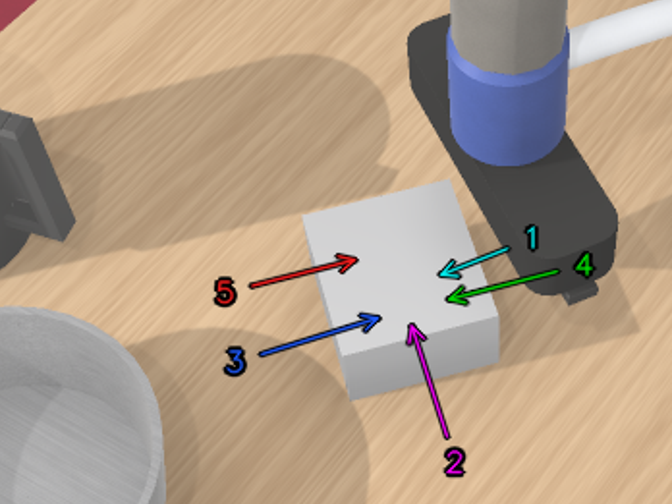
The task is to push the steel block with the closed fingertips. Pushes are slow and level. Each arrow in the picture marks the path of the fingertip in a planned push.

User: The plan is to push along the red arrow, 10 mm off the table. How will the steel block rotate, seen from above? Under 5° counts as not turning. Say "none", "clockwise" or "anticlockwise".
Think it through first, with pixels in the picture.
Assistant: The push goes from [251, 285] to [354, 259].
In the picture, it goes mostly right.
The center of mass is at [400, 288]. Projected to the push's height, it's at [401, 299].
The push's line passes above the center of mass.
Pushing right, above the center of mass, turns it clockwise.
Answer: clockwise
